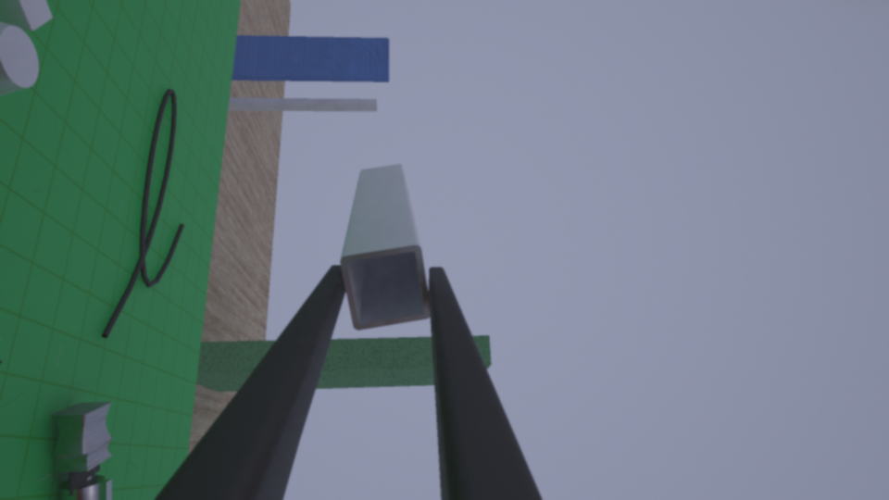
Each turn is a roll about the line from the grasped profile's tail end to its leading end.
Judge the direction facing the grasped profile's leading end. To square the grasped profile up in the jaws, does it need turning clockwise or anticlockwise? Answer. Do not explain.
anticlockwise

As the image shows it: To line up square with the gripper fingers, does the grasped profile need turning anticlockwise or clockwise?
clockwise
